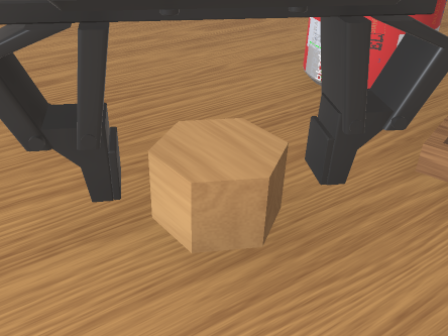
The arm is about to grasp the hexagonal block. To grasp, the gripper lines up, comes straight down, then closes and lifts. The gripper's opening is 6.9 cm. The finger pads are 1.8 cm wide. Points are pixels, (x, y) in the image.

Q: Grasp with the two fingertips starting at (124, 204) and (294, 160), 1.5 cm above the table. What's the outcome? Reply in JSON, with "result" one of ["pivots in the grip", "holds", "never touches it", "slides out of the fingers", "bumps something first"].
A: {"result": "holds"}
